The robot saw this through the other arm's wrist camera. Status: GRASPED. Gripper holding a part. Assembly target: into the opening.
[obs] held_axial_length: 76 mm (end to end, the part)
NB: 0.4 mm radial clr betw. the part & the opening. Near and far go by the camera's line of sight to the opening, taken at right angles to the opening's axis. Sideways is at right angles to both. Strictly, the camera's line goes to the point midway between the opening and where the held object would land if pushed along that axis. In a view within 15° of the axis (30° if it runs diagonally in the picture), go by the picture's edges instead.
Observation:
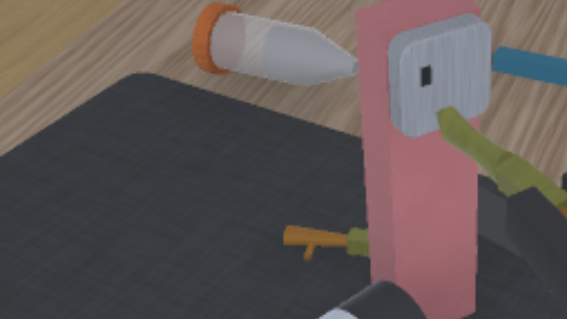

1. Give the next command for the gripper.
Roll the part 13° clockwise, as seen from its back end. Shift the part 6.1 mm up in the image and 5.2 mm farther from the camera. Then push it straight in.
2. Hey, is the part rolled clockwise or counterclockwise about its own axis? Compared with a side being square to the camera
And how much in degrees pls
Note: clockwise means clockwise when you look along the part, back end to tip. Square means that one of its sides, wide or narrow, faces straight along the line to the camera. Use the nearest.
Unclear from this view: somewhere between 50° clockwise and 11° clockwise. I'd look again from closer, or from another side.
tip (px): [440, 117]
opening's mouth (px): [425, 76]
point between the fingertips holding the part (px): [546, 199]
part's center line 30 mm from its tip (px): [507, 171]
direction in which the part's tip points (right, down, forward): [-0.54, -0.48, 0.69]
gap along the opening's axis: 21.0 mm
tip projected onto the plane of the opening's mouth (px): [402, 83]
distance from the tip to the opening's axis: 8.0 mm
